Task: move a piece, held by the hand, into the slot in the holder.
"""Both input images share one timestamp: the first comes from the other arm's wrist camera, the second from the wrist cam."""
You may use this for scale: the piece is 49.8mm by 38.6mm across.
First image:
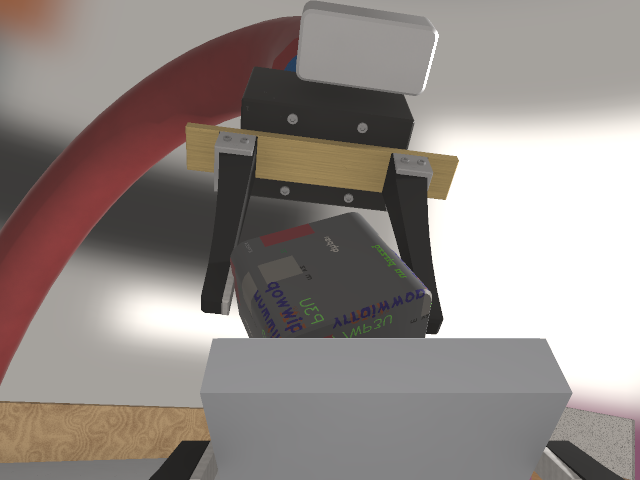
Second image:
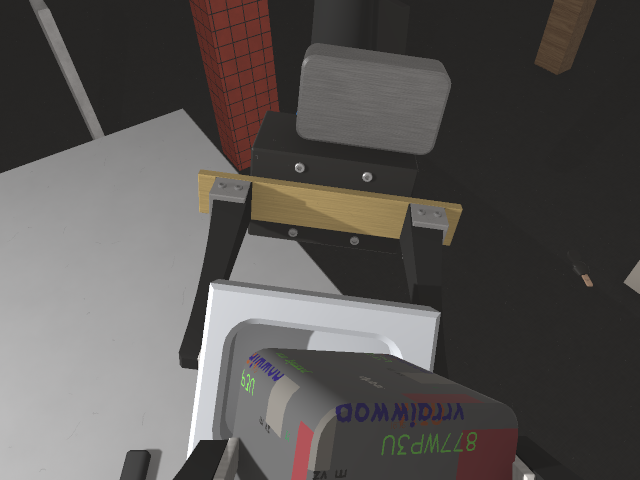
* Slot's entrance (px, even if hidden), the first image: x=375, y=416
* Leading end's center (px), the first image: x=357, y=357
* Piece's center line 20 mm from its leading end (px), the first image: x=329, y=312
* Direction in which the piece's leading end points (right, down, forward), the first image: [0.41, 0.56, -0.72]
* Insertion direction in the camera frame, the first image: [0.00, 0.59, -0.81]
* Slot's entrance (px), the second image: x=308, y=398
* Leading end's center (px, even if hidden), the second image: x=321, y=420
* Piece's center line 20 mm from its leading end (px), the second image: x=357, y=451
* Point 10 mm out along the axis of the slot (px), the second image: x=308, y=409
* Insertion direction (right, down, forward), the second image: [-0.02, 0.00, 1.00]
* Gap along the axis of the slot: 19.2 mm
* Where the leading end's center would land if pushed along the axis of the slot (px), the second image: x=319, y=397
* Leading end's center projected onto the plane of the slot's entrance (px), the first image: x=362, y=414
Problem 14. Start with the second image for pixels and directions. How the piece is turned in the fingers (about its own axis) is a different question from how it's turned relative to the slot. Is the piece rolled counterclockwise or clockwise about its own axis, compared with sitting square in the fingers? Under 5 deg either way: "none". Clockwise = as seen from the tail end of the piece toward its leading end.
Clockwise
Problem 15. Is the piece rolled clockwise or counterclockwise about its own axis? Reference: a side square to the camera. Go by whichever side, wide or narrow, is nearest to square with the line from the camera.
Counterclockwise
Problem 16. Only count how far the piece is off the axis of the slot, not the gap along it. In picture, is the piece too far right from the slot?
Yes
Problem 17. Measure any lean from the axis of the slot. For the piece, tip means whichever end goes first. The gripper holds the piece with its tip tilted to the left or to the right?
The tip is tilted to the left.
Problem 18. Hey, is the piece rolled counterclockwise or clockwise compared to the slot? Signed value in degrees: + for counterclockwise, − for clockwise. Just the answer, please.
-1
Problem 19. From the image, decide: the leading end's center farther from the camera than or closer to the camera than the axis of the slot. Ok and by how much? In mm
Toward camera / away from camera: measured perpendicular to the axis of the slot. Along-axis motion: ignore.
0.3 mm closer
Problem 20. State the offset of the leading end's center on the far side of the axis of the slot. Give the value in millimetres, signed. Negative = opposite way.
-0.3
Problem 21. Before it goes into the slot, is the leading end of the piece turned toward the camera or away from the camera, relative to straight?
toward
